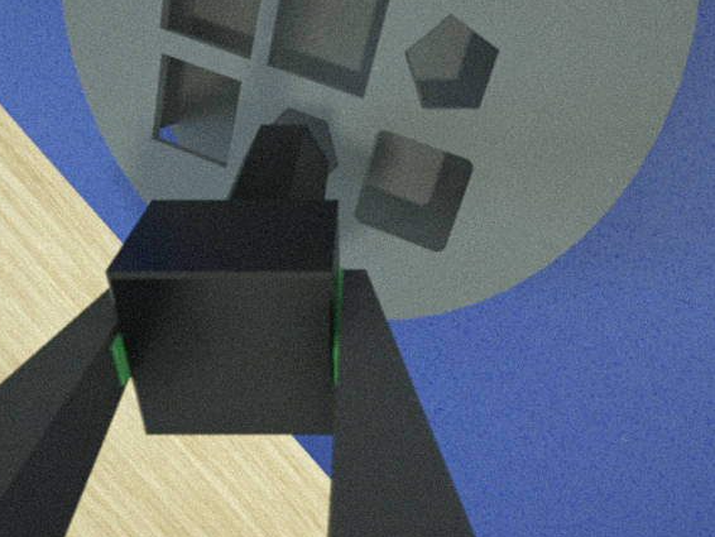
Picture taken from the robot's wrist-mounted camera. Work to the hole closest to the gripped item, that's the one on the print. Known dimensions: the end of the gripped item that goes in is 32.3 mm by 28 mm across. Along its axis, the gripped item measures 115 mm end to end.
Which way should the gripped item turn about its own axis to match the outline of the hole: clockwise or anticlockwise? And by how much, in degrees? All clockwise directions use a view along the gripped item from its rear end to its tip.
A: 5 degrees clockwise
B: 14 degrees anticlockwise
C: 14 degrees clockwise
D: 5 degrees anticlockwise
C
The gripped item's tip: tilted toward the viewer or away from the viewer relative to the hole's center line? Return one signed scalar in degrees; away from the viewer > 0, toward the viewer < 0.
13
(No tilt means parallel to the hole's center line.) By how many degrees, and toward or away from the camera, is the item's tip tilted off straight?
13 degrees, away from the camera.
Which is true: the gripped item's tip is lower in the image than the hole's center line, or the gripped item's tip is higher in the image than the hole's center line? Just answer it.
lower
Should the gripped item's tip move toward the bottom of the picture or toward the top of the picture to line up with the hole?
up
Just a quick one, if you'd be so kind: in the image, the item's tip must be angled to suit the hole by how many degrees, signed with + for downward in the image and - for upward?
+16°
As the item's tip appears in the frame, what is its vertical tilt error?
Tip tilted up
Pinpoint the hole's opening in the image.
(299, 150)
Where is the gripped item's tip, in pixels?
(285, 161)
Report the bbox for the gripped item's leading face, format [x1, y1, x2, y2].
[244, 124, 327, 195]
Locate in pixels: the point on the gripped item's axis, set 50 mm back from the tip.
(268, 223)
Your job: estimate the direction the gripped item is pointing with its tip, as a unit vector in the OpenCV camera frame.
[0.00, -0.52, 0.85]
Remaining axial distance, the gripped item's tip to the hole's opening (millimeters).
16.0 mm
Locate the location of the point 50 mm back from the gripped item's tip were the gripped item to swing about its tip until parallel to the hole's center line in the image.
(214, 196)
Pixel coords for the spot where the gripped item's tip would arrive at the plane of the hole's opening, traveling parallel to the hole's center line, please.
(303, 152)
